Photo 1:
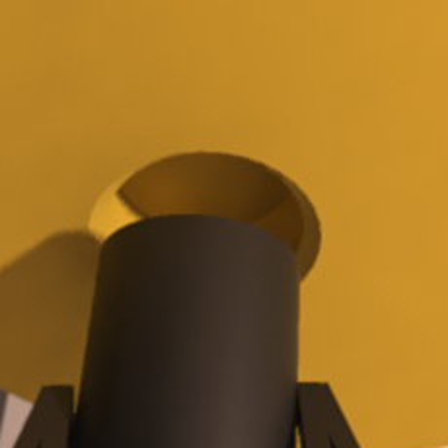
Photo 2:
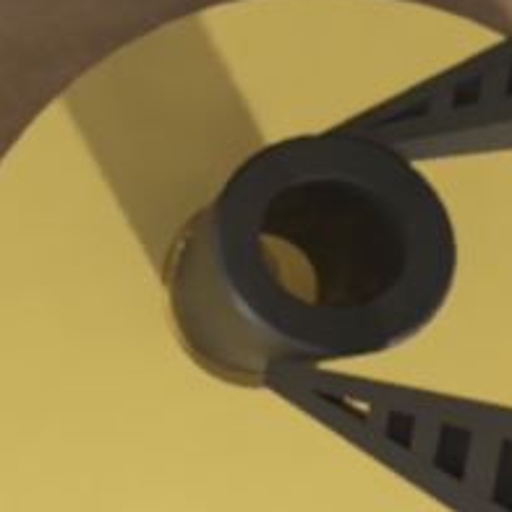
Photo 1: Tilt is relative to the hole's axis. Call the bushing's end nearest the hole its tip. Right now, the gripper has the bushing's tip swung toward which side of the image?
Right

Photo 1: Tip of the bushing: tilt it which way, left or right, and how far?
3° to the left

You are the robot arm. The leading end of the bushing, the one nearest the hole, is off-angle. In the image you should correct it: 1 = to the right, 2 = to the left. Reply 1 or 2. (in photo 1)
2

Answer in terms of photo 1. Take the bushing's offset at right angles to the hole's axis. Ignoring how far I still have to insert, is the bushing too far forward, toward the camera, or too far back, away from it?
It's too far back.

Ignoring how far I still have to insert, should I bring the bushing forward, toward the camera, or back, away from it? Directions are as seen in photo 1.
I should bring it forward.

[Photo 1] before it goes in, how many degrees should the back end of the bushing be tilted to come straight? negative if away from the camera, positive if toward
+16°
